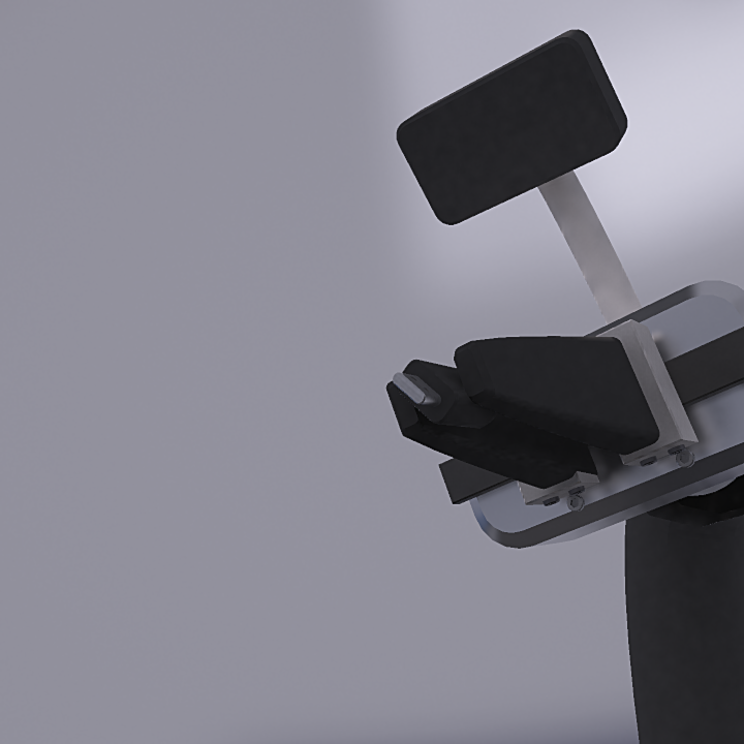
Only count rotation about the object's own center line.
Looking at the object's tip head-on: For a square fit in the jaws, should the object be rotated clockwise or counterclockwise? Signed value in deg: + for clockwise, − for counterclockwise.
+28.9
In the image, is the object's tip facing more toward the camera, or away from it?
toward
